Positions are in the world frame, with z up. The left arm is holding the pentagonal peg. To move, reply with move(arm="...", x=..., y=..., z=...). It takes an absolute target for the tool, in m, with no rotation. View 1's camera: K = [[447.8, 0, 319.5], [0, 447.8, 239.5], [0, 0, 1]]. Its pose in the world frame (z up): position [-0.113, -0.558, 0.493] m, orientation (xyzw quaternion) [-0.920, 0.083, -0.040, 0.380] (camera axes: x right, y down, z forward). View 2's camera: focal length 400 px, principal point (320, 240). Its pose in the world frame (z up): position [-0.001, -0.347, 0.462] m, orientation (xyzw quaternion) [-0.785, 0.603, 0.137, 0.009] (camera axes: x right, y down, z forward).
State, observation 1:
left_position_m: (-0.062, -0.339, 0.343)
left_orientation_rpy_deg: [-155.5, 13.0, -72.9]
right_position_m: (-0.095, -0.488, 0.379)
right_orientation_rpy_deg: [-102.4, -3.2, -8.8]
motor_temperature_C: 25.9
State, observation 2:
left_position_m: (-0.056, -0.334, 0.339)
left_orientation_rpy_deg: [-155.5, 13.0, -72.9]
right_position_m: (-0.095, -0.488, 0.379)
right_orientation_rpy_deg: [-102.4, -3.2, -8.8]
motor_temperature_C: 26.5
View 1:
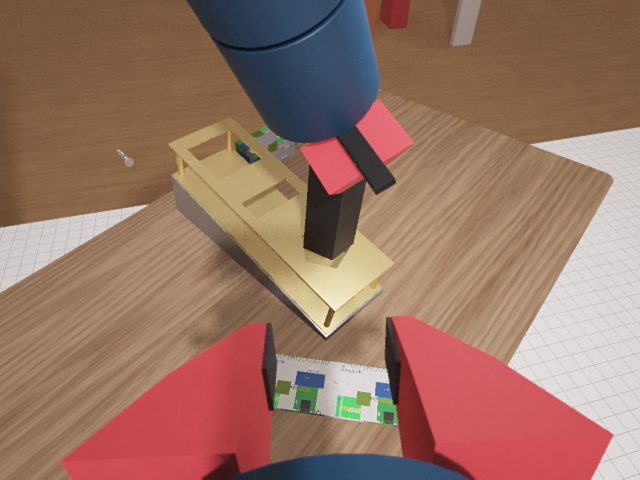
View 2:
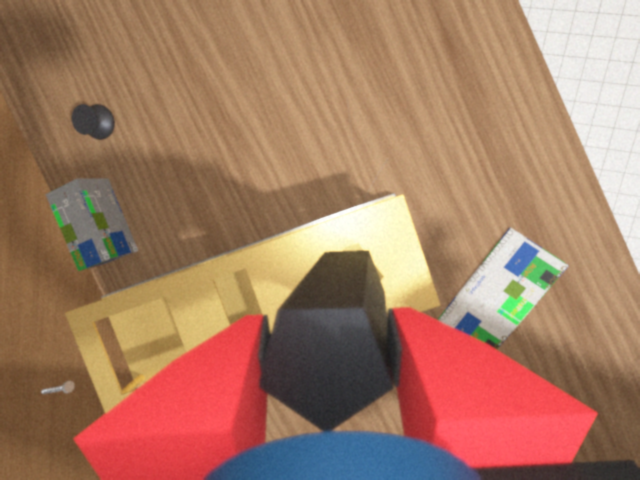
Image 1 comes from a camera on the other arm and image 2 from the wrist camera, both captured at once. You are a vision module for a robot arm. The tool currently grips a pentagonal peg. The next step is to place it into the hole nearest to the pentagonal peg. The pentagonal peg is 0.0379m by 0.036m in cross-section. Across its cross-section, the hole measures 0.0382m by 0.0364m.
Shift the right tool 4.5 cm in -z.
move(arm="right", x=-0.095, y=-0.488, z=0.334)
